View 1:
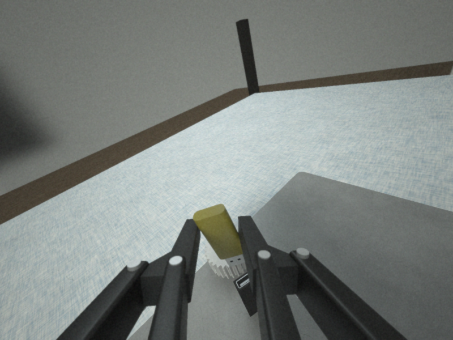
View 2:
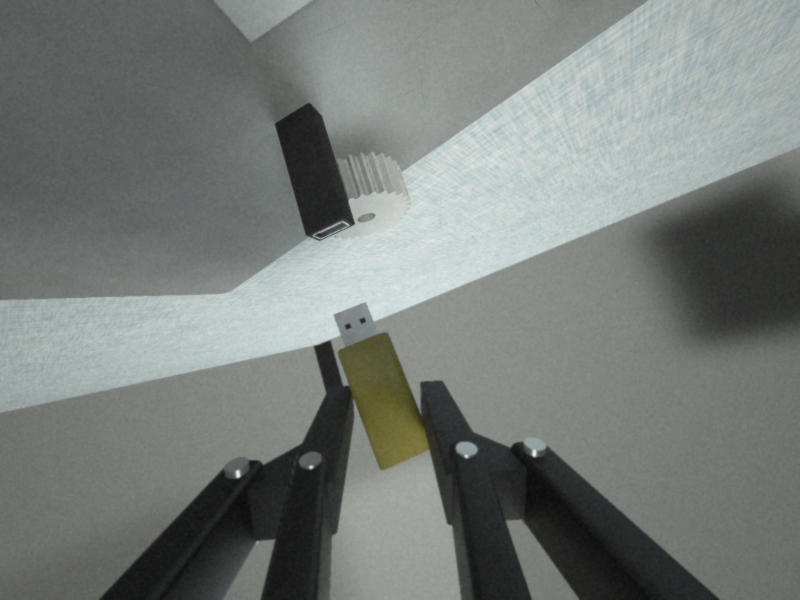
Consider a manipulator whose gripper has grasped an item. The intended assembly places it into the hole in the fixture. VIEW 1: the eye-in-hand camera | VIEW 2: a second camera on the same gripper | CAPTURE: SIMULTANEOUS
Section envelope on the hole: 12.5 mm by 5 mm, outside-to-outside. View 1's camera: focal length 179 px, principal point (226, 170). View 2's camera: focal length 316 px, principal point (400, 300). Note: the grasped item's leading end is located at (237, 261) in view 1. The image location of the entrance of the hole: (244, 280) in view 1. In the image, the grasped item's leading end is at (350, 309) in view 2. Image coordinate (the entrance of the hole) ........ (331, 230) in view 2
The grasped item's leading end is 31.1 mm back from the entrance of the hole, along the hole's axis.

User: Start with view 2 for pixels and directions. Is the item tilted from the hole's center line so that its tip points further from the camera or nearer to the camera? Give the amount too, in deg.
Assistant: 2° further

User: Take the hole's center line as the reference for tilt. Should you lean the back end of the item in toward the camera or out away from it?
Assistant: away

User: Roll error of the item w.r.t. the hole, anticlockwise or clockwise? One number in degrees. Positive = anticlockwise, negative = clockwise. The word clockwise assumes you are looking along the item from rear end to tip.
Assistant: -22

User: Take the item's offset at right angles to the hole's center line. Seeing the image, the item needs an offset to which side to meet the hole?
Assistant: The right

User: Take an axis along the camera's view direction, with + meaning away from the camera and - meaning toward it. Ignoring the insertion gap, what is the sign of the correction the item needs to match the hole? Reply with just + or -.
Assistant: +
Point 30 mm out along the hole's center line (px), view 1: (235, 258)
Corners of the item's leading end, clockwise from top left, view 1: (228, 260), (245, 256), (246, 262), (229, 267)
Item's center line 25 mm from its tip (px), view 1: (225, 240)
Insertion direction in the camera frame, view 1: [0.26, 0.82, 0.51]
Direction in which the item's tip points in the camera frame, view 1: [0.33, 0.78, 0.53]
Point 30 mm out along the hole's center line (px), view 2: (353, 306)
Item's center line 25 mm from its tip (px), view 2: (376, 377)
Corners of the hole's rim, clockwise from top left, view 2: (313, 235), (342, 221), (348, 225), (320, 238)
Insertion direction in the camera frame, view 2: [-0.30, -0.94, 0.15]
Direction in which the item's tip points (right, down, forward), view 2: [-0.37, -0.91, 0.17]
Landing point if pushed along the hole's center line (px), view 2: (326, 228)
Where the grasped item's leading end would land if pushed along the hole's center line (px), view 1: (246, 283)
